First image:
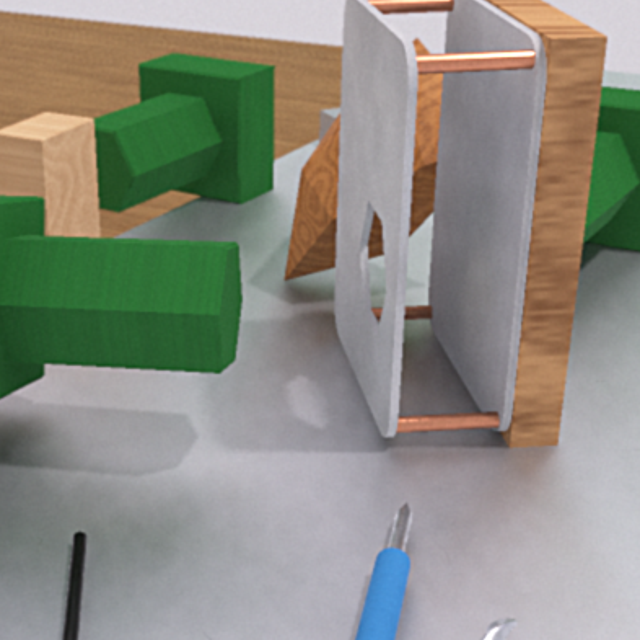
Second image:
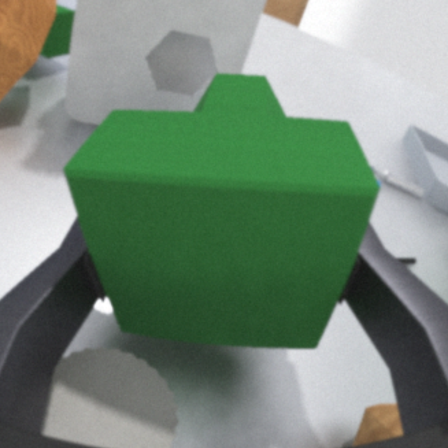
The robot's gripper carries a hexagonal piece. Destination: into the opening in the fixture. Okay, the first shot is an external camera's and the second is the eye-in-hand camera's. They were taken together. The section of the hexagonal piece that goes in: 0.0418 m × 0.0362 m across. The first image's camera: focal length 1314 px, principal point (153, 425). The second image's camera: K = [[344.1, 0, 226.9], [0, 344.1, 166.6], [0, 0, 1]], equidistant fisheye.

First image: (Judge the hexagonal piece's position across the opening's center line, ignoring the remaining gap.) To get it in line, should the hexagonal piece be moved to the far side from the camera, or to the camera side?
To the far side from the camera, 21.7 mm.
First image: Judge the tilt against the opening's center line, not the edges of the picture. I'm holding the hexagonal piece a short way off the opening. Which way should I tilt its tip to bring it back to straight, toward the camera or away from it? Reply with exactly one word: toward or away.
away
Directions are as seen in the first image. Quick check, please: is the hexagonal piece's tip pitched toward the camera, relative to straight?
Yes
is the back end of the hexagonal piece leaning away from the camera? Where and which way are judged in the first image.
yes
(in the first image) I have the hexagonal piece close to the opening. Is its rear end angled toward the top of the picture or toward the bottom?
Top
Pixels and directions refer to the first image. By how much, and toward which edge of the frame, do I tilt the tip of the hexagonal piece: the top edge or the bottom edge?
5° toward the top edge
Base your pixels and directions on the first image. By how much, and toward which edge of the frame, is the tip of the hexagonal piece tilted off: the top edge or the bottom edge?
5° toward the bottom edge
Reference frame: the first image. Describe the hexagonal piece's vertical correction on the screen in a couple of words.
Move it up
